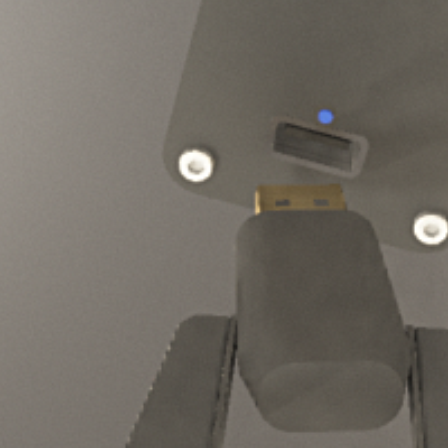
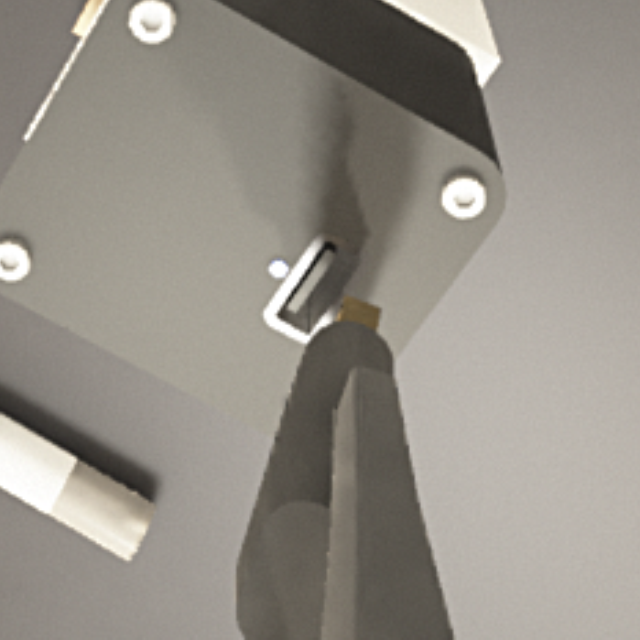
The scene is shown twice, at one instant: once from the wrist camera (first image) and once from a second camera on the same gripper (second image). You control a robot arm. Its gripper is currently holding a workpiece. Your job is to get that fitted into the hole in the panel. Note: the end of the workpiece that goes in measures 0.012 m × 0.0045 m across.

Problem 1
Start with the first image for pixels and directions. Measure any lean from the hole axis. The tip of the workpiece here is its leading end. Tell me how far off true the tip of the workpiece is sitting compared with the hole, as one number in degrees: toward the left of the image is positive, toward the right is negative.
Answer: 7°
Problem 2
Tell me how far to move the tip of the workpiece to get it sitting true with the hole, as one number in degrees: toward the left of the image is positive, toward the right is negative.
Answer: -7°
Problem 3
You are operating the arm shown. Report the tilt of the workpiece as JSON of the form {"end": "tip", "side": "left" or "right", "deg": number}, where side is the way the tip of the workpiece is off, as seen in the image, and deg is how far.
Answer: {"end": "tip", "side": "left", "deg": 7}
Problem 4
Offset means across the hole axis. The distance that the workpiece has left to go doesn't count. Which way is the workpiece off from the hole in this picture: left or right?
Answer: left
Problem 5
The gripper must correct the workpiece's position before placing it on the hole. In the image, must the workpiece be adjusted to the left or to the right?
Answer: To the right
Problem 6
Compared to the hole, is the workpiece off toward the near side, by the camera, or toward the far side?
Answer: Toward the far side, 5 mm.
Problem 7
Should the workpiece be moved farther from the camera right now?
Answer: No
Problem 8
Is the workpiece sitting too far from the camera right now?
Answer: Yes
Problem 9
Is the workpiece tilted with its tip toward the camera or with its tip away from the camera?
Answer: It's tilted 8° with its tip away from the camera.
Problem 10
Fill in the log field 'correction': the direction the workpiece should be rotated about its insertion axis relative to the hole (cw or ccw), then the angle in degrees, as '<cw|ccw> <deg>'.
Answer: cw 14
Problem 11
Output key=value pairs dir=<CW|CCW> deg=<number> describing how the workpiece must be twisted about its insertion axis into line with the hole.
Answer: dir=CW deg=14
